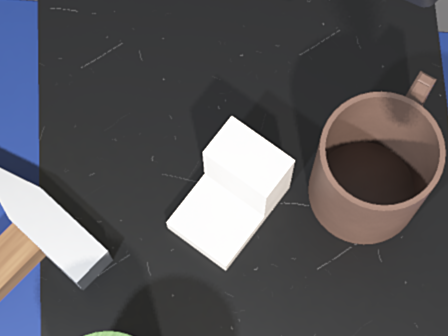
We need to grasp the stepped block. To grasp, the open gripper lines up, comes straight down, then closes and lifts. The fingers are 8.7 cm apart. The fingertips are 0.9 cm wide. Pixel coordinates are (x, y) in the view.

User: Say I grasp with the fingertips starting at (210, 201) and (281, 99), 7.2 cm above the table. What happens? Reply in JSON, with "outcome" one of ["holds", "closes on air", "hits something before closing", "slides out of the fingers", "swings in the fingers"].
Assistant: {"outcome": "closes on air"}
